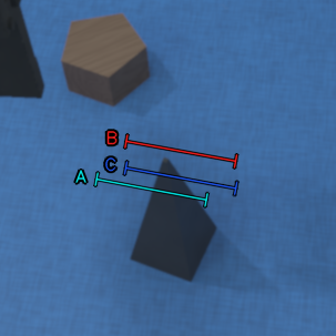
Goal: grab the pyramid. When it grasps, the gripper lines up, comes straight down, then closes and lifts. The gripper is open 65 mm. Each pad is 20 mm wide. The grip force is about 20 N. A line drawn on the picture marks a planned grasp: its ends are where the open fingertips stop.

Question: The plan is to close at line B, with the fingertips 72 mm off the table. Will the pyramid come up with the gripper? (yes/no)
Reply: no
